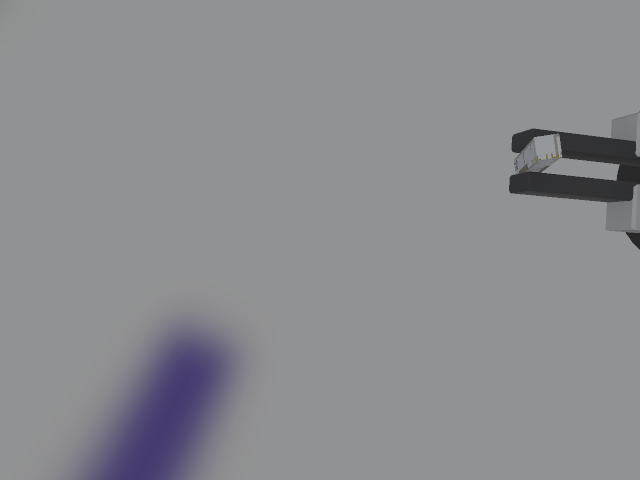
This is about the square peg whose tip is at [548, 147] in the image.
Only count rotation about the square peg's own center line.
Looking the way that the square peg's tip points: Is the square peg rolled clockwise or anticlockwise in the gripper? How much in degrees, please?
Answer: 10 deg clockwise

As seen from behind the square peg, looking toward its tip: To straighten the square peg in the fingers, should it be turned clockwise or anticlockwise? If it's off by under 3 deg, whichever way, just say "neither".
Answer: Anticlockwise

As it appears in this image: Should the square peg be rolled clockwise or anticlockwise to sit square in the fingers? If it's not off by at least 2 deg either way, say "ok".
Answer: Clockwise
